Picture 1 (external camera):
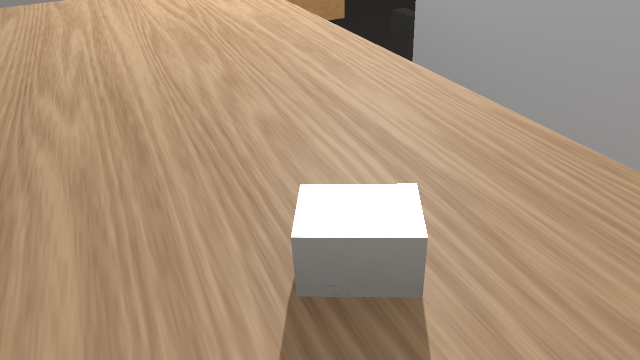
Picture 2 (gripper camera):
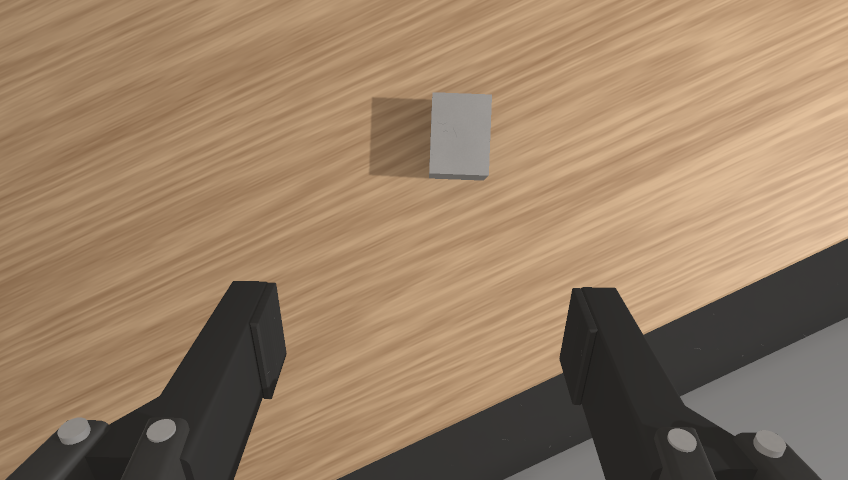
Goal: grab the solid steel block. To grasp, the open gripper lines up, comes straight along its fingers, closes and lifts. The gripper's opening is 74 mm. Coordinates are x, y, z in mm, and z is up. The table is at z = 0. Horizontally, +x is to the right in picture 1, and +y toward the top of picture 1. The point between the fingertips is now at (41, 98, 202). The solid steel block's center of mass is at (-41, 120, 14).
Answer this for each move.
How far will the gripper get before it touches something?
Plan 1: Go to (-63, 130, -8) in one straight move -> About 222 mm
